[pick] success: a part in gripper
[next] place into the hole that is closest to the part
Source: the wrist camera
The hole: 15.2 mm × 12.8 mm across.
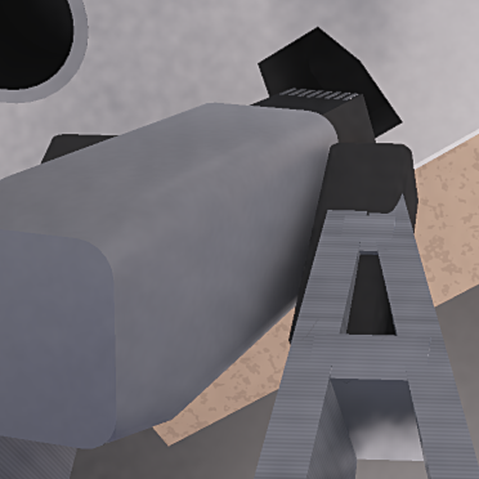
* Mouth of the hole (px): (324, 96)
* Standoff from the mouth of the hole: 8 mm
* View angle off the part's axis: 27.0 degrees
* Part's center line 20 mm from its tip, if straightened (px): (267, 239)
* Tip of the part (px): (326, 153)

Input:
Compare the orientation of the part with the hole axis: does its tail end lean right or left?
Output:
Left

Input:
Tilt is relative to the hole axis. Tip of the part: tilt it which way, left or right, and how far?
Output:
7.0° to the left
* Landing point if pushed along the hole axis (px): (344, 127)

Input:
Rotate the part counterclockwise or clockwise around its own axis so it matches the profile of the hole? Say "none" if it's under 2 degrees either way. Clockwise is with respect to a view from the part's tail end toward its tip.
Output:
Counterclockwise

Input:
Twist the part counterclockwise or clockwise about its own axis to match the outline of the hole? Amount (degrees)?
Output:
33.3 degrees counterclockwise

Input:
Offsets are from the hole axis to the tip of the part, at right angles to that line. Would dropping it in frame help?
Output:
No

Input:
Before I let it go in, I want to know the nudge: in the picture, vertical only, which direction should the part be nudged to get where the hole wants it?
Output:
Up

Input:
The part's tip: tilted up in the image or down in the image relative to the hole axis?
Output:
Down

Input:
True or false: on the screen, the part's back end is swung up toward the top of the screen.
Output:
True
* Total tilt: 11.5 degrees
